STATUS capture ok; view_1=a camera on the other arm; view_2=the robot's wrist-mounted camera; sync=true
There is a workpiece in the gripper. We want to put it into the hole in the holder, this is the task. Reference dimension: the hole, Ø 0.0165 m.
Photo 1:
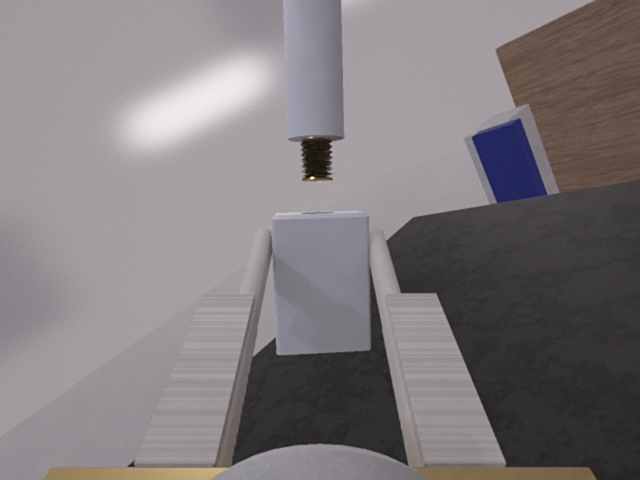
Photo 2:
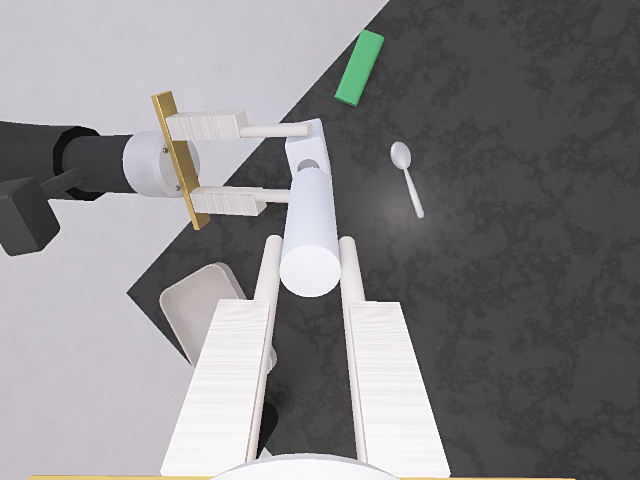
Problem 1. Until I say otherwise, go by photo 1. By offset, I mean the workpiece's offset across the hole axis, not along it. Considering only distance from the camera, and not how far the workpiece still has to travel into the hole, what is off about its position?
It is too far from the camera
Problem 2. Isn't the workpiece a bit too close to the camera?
No
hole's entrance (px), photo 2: (308, 169)
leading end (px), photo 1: (317, 180)
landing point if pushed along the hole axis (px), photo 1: (318, 212)
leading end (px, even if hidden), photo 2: (311, 177)
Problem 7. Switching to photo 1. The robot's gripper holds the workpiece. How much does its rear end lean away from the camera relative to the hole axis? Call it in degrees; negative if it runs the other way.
0
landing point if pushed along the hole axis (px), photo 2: (312, 170)
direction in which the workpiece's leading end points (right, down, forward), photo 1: [0.03, 0.99, 0.11]
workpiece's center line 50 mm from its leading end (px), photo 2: (311, 205)
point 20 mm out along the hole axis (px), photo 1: (316, 170)
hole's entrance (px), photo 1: (317, 212)
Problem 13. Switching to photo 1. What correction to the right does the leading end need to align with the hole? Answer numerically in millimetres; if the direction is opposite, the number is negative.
0
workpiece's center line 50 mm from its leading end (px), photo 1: (314, 73)
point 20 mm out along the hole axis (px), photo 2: (308, 179)
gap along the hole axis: 15 mm
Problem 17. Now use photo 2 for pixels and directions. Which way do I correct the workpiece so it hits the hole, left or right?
left
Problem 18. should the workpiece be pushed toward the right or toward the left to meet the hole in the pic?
toward the left
